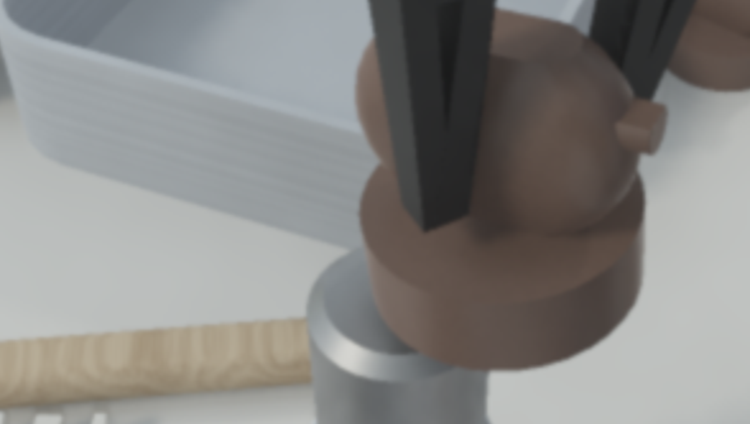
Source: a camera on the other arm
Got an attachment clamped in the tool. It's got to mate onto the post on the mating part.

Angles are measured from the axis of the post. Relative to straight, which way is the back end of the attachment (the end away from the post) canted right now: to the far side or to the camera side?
Far side

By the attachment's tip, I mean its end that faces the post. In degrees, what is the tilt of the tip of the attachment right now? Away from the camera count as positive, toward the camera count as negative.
-2°

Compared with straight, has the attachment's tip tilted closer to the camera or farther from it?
Closer to the camera.

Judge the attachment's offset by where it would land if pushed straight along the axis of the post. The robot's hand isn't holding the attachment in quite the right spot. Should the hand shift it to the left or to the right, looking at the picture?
It should shift it to the left.

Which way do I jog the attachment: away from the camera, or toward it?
toward

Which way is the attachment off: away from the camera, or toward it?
away

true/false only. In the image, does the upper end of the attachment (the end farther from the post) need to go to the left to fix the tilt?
false

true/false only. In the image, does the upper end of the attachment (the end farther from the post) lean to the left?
true

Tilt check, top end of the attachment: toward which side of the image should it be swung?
Right
